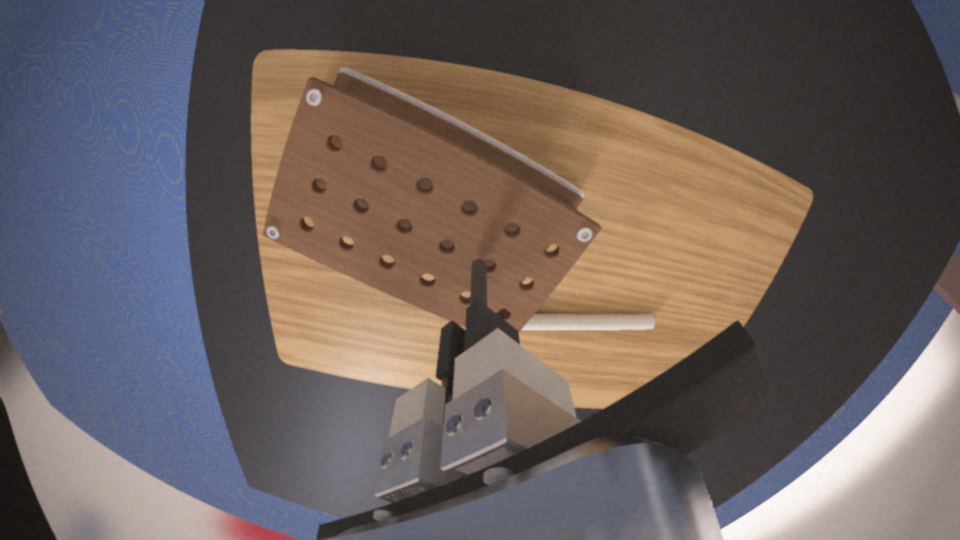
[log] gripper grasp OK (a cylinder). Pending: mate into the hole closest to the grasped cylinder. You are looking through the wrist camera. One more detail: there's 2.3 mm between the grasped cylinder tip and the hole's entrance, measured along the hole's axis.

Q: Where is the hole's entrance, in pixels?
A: x=488, y=266
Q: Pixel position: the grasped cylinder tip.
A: x=478, y=264
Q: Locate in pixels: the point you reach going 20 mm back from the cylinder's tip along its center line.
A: x=478, y=293
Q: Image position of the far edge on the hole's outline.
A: x=488, y=272
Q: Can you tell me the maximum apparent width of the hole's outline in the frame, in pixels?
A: 15 px
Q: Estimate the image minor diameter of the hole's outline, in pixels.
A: 13 px
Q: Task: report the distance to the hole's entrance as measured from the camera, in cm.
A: 15.3 cm
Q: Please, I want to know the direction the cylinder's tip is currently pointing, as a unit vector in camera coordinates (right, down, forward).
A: [0.00, -0.54, 0.84]
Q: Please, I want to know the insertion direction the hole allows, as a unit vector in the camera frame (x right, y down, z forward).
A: [0.00, -0.54, 0.84]
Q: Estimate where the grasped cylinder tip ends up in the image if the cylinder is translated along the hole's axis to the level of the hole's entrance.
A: x=478, y=261
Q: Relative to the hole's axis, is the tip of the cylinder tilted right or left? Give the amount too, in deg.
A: 0°
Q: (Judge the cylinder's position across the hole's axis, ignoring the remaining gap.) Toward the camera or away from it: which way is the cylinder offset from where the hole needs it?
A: Toward
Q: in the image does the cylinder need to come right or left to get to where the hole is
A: right
